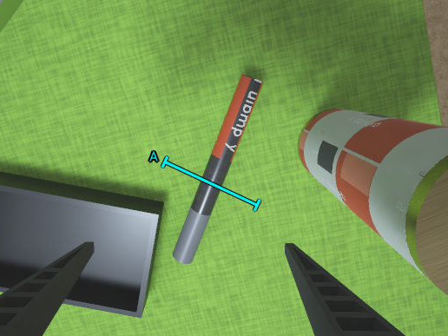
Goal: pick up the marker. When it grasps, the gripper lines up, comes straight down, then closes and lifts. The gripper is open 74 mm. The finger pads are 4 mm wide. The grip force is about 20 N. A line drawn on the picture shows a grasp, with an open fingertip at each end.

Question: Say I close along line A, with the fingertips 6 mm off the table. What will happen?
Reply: It's held firmly, and lifts cleanly.
